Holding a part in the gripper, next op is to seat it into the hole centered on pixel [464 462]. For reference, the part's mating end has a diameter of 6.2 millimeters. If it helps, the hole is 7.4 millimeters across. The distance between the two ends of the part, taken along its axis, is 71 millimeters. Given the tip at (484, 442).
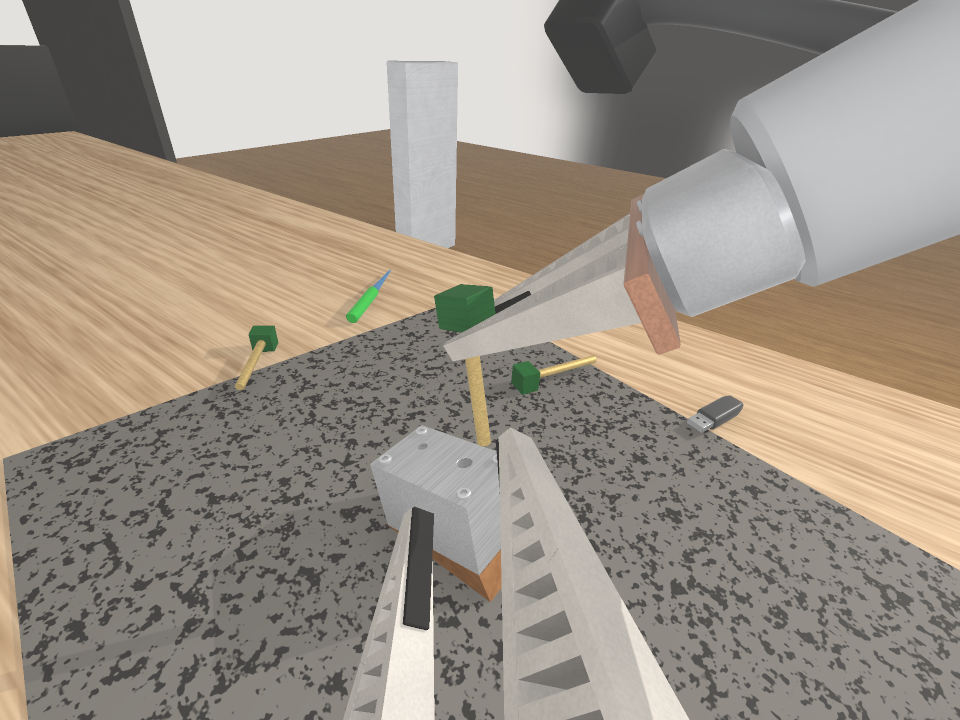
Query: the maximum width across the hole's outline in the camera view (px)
16 px
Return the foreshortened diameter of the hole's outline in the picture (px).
10 px
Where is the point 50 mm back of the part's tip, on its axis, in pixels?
(470, 340)
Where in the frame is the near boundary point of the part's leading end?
(485, 446)
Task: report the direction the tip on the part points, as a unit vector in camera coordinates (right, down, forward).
[0.12, 0.91, 0.40]
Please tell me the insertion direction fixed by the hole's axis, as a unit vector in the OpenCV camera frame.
[0.13, 0.89, 0.44]
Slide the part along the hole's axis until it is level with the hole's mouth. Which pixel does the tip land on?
(487, 464)
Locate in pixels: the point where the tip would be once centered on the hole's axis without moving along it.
(460, 441)
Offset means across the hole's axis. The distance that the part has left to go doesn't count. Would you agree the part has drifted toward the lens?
Yes
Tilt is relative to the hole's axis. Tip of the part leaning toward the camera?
Yes
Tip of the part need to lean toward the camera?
No
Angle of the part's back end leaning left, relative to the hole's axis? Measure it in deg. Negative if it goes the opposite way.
-1
